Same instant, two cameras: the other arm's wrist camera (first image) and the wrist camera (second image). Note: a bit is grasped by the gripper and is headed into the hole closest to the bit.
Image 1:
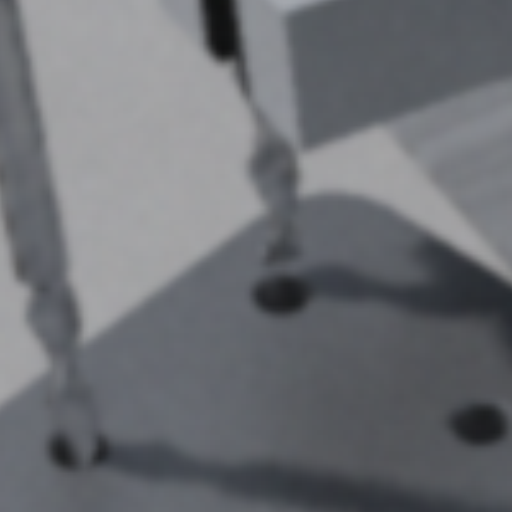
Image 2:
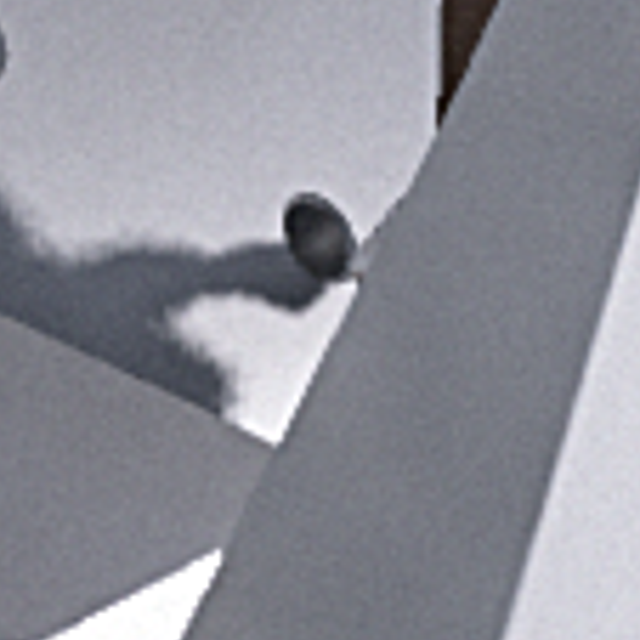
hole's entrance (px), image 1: [283, 292]
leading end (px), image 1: [283, 254]
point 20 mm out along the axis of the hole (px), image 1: [260, 125]
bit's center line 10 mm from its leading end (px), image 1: [272, 172]
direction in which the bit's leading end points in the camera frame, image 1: [0.01, 0.71, 0.71]
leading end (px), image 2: [369, 260]
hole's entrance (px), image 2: [321, 238]
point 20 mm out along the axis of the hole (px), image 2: [591, 83]
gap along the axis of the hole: 2.3 mm
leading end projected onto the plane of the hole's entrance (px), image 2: [339, 276]
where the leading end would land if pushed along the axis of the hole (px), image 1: [286, 273]
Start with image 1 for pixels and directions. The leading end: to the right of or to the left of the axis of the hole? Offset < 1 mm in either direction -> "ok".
ok
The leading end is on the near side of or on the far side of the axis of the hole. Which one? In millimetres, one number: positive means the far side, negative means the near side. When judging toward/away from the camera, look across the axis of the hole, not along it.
2.4
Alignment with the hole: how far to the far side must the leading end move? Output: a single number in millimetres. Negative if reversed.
-2.4
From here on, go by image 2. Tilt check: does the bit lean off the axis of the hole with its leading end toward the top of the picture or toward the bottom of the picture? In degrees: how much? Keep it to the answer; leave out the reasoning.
0°
